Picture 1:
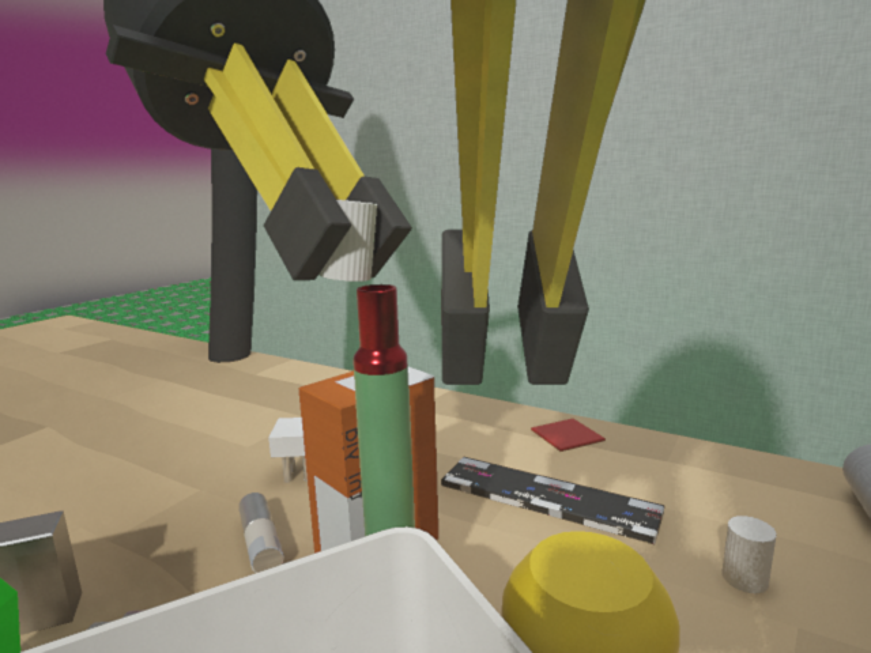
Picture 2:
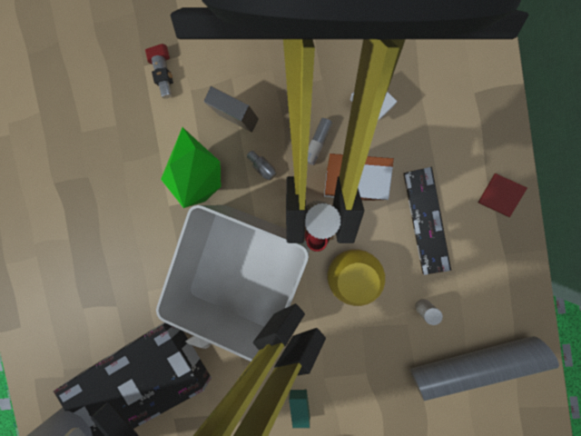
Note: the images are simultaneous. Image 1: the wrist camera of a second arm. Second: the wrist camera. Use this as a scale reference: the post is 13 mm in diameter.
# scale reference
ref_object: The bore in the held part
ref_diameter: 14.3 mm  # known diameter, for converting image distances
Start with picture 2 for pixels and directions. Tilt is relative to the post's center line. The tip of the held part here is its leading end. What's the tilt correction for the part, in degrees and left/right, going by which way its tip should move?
7° right

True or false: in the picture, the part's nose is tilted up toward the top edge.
True

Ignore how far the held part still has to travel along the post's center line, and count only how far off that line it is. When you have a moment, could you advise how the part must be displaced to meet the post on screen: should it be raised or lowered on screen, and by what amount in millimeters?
Lowered, 15.9 mm

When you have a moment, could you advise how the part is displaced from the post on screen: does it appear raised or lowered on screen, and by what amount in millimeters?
Raised, 15.9 mm
